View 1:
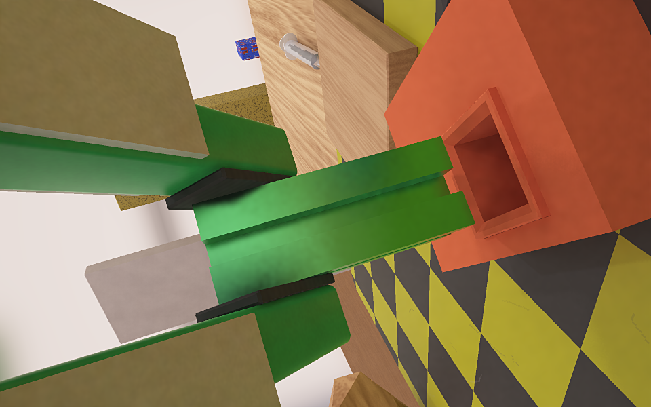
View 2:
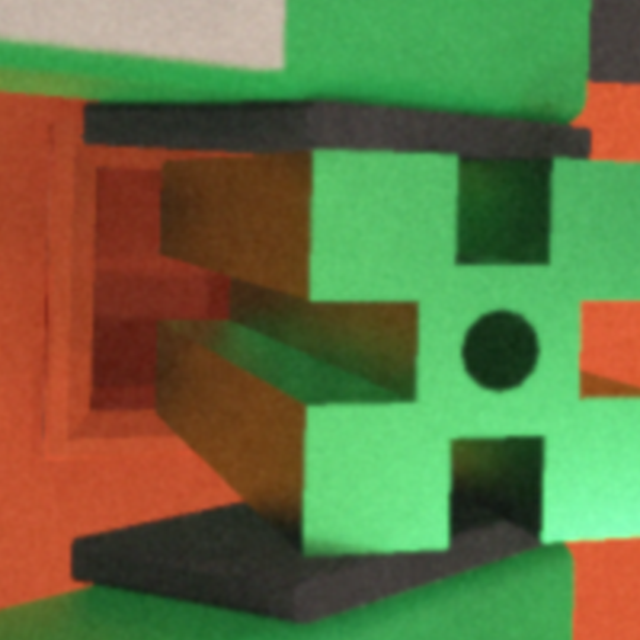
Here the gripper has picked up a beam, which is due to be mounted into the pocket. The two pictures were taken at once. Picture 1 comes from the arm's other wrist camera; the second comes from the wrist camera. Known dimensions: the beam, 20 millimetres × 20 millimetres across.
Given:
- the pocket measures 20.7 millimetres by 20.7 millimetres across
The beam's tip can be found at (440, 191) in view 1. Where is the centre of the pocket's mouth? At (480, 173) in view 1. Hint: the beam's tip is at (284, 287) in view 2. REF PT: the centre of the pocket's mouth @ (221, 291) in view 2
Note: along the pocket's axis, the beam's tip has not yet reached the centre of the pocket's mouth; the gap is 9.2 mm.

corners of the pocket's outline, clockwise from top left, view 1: (446, 148), (484, 113), (522, 204), (476, 224)
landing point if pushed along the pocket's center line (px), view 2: (262, 281)
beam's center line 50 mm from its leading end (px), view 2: (478, 344)
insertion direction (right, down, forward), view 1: [0.94, -0.27, 0.19]

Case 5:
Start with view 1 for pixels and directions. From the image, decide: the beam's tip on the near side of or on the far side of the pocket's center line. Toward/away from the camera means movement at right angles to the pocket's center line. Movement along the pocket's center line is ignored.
far side

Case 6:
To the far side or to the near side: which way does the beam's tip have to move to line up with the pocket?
near side
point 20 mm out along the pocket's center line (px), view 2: (267, 307)
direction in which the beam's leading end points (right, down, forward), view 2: [-0.39, -0.01, 0.92]
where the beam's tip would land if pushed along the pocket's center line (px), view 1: (475, 180)
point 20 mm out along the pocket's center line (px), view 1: (400, 196)
